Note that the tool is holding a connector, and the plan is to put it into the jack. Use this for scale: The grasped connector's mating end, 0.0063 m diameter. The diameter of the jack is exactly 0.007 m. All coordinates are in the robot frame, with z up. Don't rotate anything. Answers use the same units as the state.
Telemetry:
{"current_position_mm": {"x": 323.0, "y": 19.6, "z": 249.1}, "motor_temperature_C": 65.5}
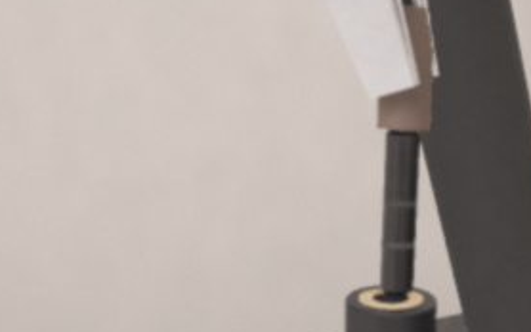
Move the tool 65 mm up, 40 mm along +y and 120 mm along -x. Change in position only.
{"x": -120.0, "y": 40.0, "z": 65.0}
